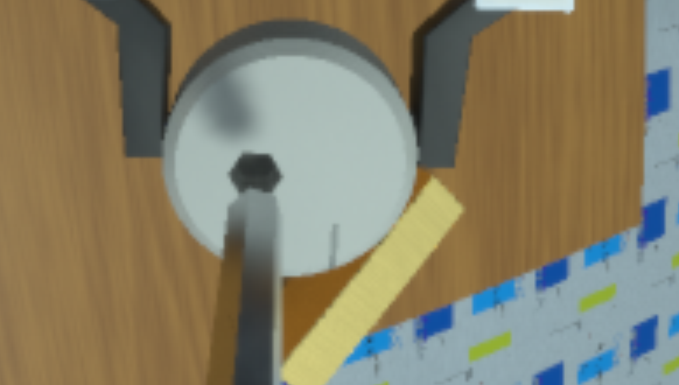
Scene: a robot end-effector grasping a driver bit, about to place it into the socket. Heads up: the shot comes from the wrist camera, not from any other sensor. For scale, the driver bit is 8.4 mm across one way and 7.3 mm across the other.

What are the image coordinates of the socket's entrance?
(255, 175)
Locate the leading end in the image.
(255, 211)
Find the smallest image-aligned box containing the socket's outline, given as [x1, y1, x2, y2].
[229, 152, 281, 197]
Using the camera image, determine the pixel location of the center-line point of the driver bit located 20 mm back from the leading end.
(251, 272)
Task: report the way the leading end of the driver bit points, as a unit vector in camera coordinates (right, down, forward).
[0.04, -0.22, 0.97]
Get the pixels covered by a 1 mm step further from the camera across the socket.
5.6
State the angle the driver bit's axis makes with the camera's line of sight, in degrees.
24°
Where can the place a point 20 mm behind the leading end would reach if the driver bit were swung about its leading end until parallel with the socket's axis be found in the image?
(254, 272)
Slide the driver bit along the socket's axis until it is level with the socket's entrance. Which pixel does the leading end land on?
(256, 168)
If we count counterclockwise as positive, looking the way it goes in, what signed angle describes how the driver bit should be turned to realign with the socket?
15°
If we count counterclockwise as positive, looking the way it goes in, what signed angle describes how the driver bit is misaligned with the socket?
-15°
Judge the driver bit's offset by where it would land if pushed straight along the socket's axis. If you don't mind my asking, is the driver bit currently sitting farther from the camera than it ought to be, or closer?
closer
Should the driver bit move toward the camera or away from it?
away
